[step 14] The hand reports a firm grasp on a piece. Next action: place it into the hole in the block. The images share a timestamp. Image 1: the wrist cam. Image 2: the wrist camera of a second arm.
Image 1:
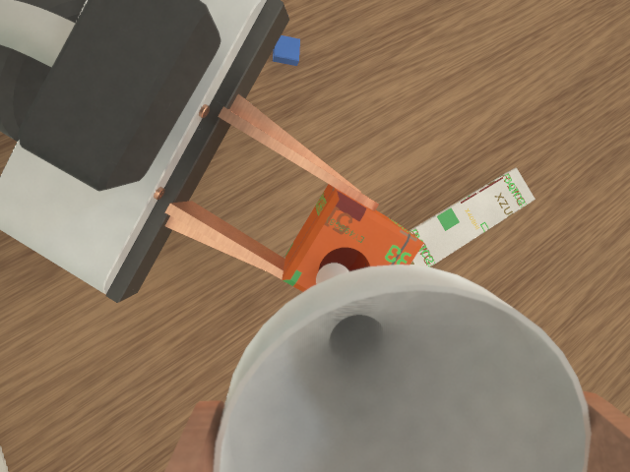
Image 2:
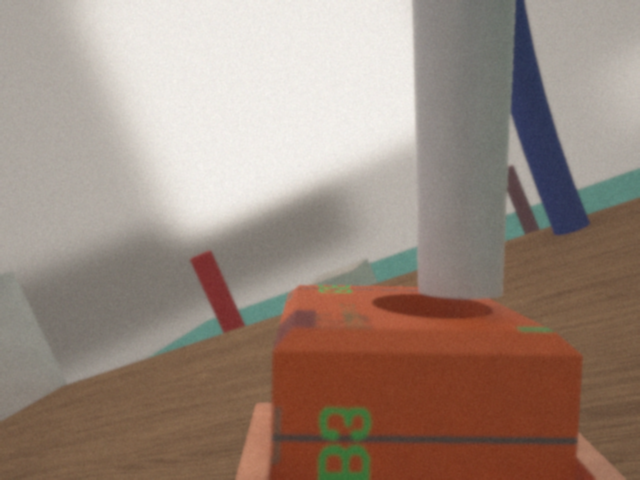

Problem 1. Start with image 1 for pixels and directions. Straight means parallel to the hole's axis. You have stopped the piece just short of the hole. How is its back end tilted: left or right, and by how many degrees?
Right, 2.3°
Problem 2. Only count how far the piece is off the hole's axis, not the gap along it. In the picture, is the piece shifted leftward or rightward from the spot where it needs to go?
It's shifted leftward.
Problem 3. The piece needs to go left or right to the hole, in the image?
Right
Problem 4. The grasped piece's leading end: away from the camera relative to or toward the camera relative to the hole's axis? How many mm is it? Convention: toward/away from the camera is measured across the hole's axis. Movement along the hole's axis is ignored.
Away, 1 mm
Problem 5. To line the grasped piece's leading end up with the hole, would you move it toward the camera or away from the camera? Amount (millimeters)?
Toward, 1 mm
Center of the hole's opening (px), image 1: [344, 273]
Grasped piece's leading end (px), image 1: [333, 280]
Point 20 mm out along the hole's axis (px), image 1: [351, 291]
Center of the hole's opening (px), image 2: [430, 304]
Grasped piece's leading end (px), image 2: [459, 292]
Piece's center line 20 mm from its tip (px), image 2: [460, 154]
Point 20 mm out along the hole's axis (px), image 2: [435, 171]
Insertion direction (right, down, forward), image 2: [-0.02, 1.00, 0.06]
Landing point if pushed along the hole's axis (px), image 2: [458, 308]
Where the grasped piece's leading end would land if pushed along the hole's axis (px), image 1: [333, 278]
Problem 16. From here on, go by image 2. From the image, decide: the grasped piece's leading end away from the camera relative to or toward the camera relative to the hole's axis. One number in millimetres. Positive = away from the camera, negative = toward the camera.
-1
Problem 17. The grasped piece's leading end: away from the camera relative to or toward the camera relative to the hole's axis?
Toward
